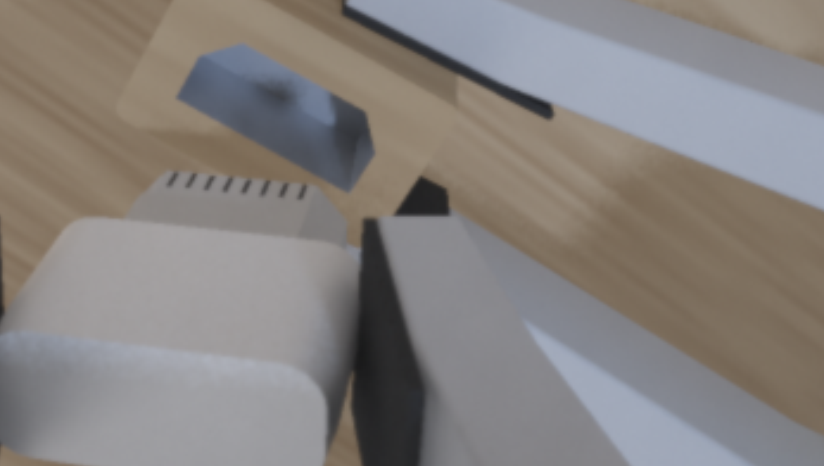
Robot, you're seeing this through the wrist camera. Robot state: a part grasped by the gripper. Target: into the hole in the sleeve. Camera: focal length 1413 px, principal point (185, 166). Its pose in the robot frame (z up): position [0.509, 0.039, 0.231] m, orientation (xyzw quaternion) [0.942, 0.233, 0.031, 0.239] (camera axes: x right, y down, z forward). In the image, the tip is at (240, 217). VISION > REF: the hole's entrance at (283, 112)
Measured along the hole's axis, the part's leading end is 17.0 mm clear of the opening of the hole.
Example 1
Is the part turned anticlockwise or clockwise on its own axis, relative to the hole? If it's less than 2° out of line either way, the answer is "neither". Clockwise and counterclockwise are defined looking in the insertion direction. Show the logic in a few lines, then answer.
Across its tip, its midline runs from (137, 206) to (347, 228)
Matched to the hole, that would run from (148, 163) to (333, 271)
So it's rolled about 27° anticlockwise
Answer: Anticlockwise
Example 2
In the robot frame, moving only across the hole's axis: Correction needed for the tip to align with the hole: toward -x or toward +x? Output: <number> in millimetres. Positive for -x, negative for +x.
0.0
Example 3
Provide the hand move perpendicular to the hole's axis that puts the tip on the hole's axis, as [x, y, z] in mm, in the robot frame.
[0.0, 5.1, 0.0]
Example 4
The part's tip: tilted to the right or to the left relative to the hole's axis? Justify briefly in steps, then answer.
Tip at (240, 217)
30 mm back along its center line: (168, 370)
If it were straight, that would be at (190, 381)
The difference has a component of 23.9 px to the left
At about 12.42 px/mm, that's 23.9 / 12.42 = 1.9 mm
Its rear end leans asin(1.9 / 30) = 4° that way, so its tip points to the right
Answer: Right
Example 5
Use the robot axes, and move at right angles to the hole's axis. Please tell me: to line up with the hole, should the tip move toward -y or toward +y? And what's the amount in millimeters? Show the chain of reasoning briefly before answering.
Move to the right ≈ 1.2 mm, along [0.96, 0.24, 0.13]
Move further from the camera ≈ -5.0 mm, along [0.23, -0.97, 0.03]
y: 1.2 × 0.24 + -5.0 × -0.97 = 5.1 mm
Answer: +y, 5.1 mm
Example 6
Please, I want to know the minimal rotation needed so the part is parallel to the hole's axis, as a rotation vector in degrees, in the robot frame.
[0, 4, 0]
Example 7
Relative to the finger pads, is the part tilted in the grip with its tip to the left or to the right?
Right
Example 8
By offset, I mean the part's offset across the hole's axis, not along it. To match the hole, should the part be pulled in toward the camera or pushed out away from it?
Pulled in
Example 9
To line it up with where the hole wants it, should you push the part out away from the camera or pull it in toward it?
Pull in
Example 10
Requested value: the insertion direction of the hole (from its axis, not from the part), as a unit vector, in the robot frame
[0.13, 0.00, -0.99]
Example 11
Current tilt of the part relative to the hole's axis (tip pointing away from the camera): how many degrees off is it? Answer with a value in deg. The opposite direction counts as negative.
1
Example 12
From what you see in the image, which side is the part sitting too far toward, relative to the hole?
The left
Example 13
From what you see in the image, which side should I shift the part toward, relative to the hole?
The right
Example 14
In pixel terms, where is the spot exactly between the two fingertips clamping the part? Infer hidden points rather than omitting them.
(180, 313)
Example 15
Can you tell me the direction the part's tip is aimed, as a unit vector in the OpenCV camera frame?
[0.23, -0.38, 0.90]
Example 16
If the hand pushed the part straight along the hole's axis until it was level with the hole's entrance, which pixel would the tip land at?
(261, 149)
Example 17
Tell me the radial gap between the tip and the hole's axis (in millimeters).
5.1 mm
